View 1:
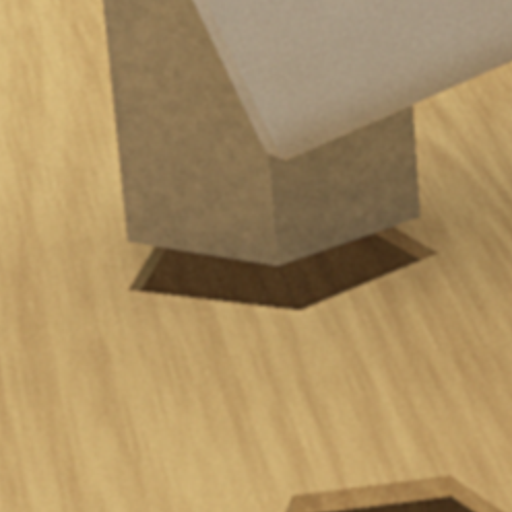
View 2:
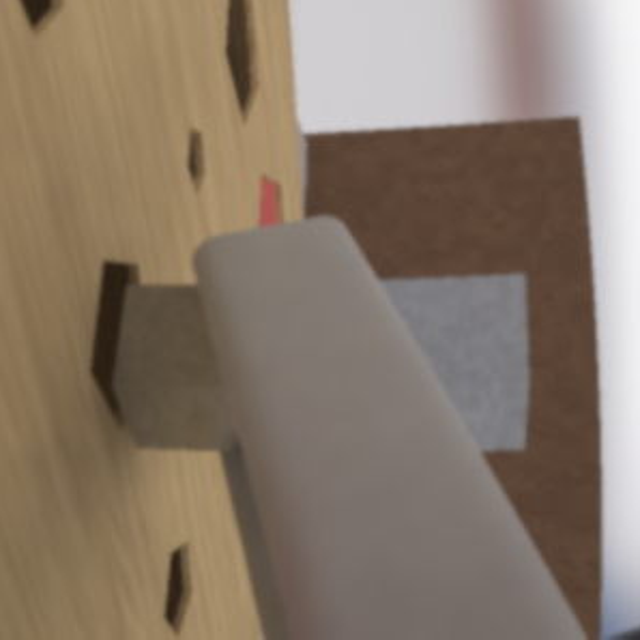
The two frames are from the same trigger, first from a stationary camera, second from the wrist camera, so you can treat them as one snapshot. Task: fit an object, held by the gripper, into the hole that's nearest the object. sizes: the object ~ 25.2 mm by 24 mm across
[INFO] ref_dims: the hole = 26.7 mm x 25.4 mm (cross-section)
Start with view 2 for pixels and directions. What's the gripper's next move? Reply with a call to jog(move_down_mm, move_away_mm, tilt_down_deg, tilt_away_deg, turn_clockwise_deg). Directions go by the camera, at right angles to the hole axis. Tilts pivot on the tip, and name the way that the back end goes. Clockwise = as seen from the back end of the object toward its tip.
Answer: jog(-3.5, -2.3, 0, 0, -6)
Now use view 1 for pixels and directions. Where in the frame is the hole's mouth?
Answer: (277, 254)
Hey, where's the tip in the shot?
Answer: (272, 213)
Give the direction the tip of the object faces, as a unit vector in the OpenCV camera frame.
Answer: [0.07, 0.91, 0.40]
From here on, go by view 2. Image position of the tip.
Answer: (140, 361)
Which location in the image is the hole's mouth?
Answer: (121, 337)
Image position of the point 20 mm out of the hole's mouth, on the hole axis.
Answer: (253, 338)
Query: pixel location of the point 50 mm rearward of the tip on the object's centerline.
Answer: (479, 357)
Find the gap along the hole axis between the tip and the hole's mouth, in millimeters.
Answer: 2.3 mm
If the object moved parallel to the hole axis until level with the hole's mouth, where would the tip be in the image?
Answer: (125, 360)
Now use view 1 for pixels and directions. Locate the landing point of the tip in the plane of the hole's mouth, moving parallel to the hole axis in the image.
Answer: (274, 238)
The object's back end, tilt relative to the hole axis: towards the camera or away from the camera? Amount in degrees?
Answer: 0°
